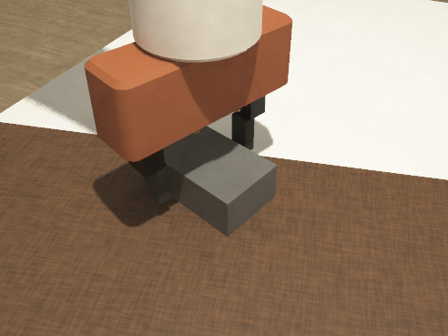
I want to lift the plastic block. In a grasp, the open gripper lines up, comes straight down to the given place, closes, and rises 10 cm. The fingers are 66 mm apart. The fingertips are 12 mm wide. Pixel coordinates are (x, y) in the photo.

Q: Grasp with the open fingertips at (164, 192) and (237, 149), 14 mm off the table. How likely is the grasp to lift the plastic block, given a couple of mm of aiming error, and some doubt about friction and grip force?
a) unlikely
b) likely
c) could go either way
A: b
